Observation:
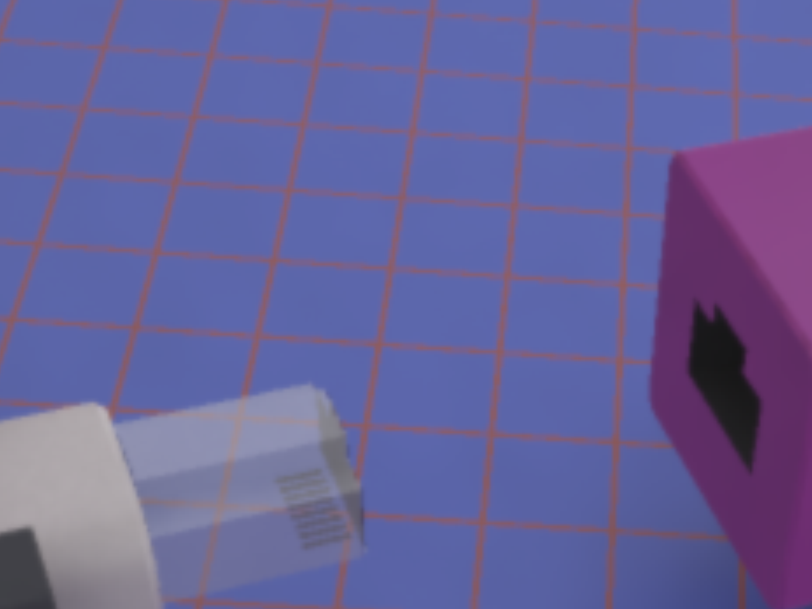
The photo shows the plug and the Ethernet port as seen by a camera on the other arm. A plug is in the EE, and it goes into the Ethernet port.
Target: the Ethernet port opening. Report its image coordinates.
(723, 386)
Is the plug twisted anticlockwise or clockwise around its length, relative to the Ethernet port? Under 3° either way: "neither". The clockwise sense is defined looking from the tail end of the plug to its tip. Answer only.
neither
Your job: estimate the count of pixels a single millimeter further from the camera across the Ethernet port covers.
4.8
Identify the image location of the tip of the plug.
(340, 468)
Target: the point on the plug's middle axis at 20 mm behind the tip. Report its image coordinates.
(61, 531)
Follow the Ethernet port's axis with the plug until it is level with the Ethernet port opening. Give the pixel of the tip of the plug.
(711, 386)
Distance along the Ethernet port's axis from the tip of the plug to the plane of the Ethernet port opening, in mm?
29.3 mm
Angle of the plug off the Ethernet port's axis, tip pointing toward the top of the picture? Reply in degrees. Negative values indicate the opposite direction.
0
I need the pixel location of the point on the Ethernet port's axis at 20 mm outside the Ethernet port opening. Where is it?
(471, 442)
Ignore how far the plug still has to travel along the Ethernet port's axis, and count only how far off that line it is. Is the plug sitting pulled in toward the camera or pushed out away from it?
Pushed out away from the camera, 2.4 mm.
